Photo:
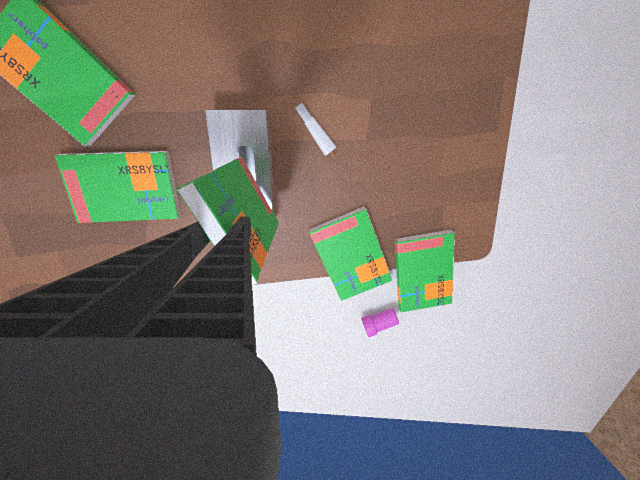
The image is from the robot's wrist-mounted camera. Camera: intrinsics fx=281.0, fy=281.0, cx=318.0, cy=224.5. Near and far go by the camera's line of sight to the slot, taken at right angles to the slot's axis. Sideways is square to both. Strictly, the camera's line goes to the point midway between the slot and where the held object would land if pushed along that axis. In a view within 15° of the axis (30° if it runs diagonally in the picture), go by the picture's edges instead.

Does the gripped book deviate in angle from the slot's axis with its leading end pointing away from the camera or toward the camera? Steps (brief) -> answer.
Leading end at [256, 193]
50 mm back along its center line: [243, 209]
If it were straight, that would be at [248, 209]
The difference has a component of 3.2 px away from the camera
At about 1.2 px/mm, that's 3.2 / 1.2 = 2.7 mm
Its tail end leans asin(2.7 / 50) = 3° that way, so its leading end points toward the camera
So: Toward

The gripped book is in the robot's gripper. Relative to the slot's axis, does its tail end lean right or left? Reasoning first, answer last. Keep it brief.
Leading end at [256, 193]
50 mm back along its center line: [243, 209]
If it were straight, that would be at [248, 209]
The difference has a component of 4.0 px left
At about 1.31 px/mm, that's 4.0 / 1.31 = 3.1 mm
Its tail end leans asin(3.1 / 50) = 4° that way, so its leading end points right
So: Left

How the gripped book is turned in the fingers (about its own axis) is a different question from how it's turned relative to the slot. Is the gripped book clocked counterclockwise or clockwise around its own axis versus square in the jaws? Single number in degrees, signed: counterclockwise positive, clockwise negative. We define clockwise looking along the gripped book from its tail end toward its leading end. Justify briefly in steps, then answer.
Across its leading end, its midline runs from [236, 158] to [274, 225]
Square in the fingers, that would run from [253, 154] to [259, 228]
So it's rolled about 25° counterclockwise
So: 25

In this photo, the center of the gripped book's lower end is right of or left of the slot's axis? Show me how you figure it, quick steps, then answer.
Leading end at [256, 193], slot at [249, 184]
Gap along the axis ≈ 17.0 mm
Pushed straight in, it lands at [258, 189]
Its miss has a component of 10.5 px right
Scale that way ≈ 1.03 px/mm
Offset = 10.5 / 1.03 = 10.2 mm
So: Right

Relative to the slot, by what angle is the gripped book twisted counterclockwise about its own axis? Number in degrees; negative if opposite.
25

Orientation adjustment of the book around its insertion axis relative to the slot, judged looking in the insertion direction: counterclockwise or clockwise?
clockwise

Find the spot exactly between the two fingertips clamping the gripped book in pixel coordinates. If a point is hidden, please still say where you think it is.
[227, 226]

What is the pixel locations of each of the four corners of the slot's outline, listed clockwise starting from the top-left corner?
[238, 145], [253, 145], [258, 219], [245, 220]

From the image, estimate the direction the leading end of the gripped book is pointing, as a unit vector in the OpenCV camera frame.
[0.00, -0.36, 0.93]

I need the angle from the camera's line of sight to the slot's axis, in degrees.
15°

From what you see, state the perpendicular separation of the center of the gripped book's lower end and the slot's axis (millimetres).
10.2 mm
